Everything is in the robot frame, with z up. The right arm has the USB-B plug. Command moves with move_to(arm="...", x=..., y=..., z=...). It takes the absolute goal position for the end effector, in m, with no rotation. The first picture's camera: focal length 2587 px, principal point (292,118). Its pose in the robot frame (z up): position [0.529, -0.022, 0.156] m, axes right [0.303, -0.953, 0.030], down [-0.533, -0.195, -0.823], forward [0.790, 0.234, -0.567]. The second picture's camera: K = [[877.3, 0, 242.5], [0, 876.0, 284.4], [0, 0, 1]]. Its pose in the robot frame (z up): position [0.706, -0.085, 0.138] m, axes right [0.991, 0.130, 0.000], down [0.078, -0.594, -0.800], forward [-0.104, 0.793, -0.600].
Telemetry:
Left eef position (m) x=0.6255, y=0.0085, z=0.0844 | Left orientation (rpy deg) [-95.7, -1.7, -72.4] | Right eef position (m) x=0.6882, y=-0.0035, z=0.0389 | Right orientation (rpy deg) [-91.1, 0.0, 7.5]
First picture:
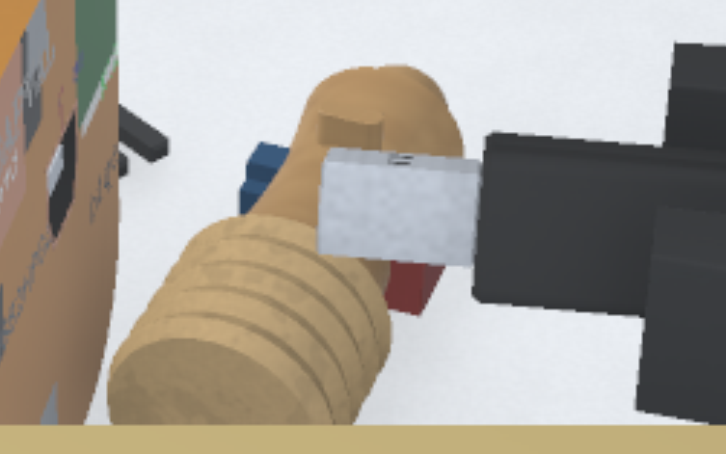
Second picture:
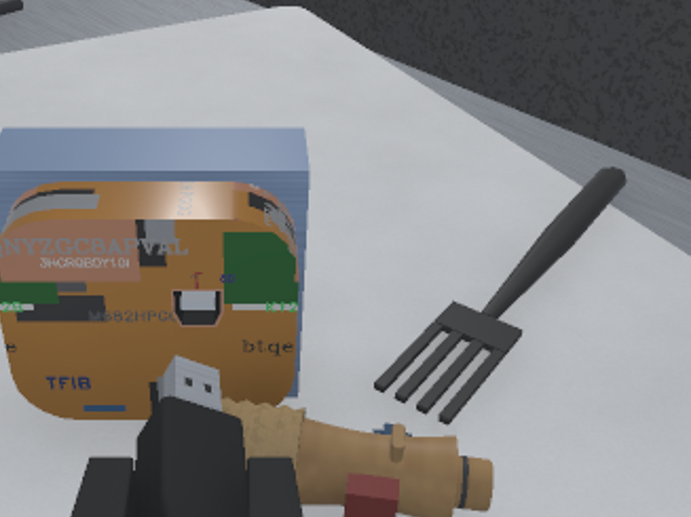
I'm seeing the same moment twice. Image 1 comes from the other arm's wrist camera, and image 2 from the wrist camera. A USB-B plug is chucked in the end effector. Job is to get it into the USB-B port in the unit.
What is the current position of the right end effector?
x=0.6882, y=-0.0035, z=0.0389
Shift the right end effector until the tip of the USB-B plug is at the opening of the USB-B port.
move_to(arm="right", x=0.6863, y=0.0171, z=0.0370)
